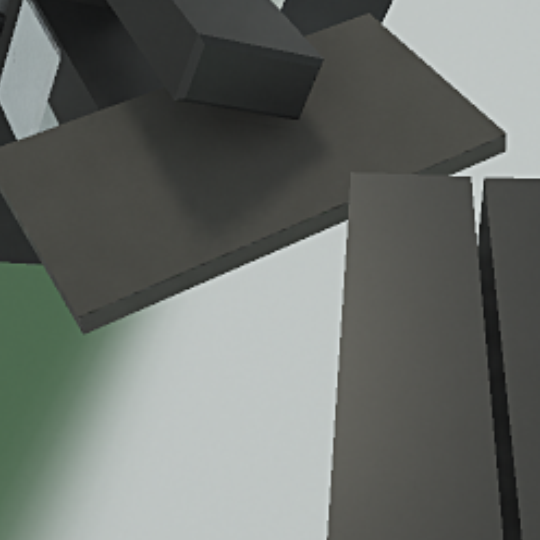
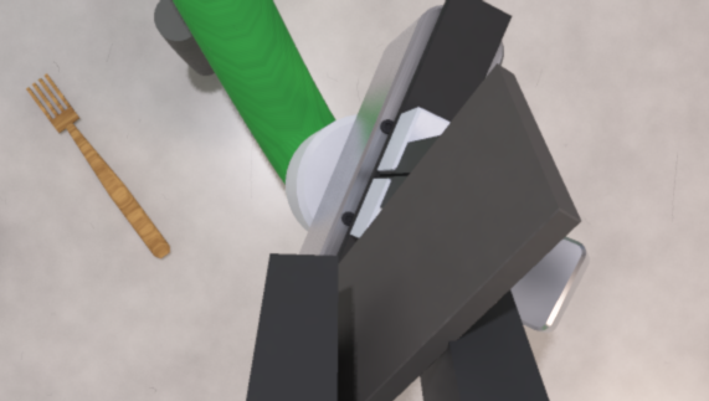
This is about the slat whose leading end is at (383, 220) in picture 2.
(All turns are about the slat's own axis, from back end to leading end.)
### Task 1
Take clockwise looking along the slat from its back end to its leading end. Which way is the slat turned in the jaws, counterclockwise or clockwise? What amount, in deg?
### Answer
clockwise, 29 degrees

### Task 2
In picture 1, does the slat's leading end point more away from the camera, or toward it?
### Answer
toward

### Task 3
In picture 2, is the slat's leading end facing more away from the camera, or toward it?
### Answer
away
